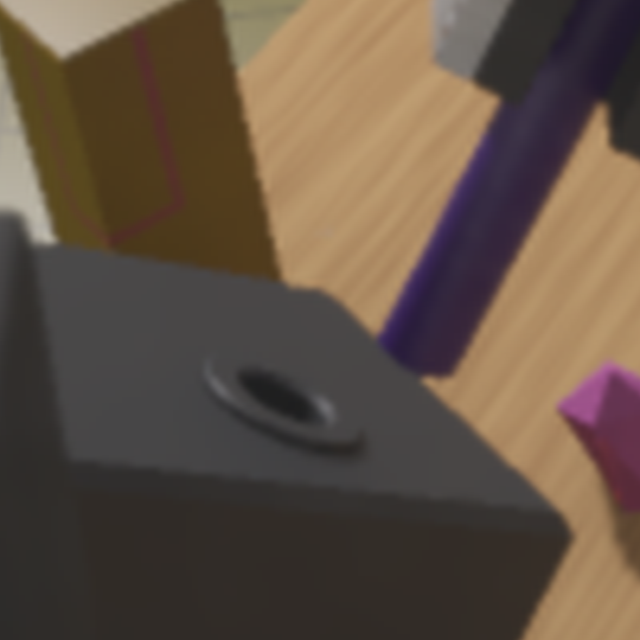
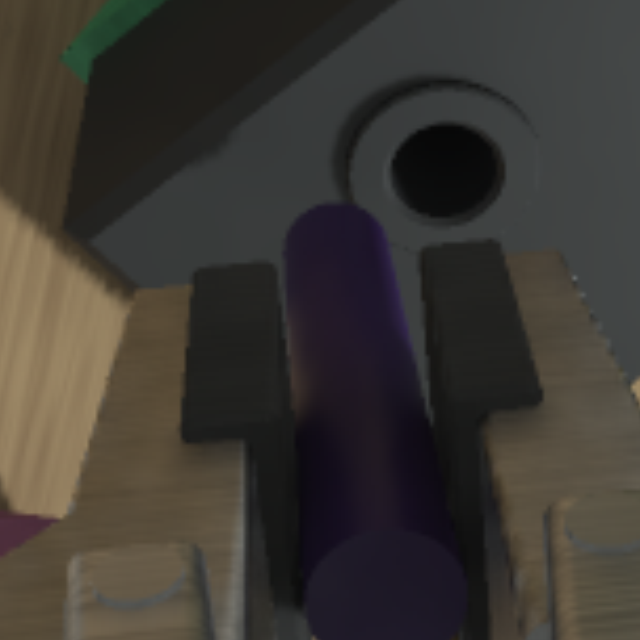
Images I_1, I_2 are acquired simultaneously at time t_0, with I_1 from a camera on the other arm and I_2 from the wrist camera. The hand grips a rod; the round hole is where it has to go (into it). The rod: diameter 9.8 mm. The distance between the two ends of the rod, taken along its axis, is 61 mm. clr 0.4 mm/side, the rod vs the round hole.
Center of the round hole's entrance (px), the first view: (286, 397)
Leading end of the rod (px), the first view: (418, 351)
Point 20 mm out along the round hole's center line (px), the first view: (362, 241)
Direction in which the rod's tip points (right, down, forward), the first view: [-0.44, 0.81, 0.39]
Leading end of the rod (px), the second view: (336, 251)
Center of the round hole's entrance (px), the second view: (444, 174)
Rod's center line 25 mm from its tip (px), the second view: (351, 359)
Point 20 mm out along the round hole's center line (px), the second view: (467, 283)
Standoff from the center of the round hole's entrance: 10.6 mm
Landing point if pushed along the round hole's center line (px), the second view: (331, 195)
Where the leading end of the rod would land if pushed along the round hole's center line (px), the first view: (378, 431)
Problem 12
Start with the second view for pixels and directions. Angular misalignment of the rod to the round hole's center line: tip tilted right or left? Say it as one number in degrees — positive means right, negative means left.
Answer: -2
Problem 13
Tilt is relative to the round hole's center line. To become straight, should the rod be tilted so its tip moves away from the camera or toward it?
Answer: It should be tilted so its tip moves toward the camera.
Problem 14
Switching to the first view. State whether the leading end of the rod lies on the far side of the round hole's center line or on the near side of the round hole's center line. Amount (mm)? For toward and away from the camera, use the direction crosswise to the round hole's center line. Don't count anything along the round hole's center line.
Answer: Far side, 3.0 mm
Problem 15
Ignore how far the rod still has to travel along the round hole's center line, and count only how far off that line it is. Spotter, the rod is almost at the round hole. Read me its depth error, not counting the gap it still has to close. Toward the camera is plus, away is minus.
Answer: -3.0 mm
